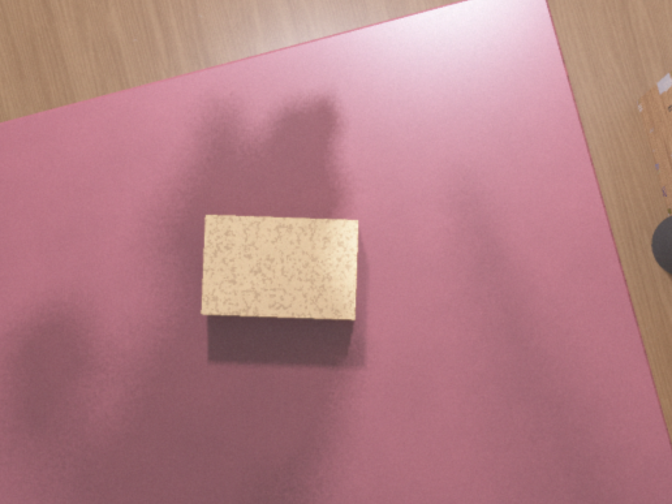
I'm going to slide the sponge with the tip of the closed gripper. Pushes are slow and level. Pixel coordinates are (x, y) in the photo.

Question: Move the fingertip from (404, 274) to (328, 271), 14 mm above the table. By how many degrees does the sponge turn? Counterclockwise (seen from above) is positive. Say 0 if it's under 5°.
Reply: 0
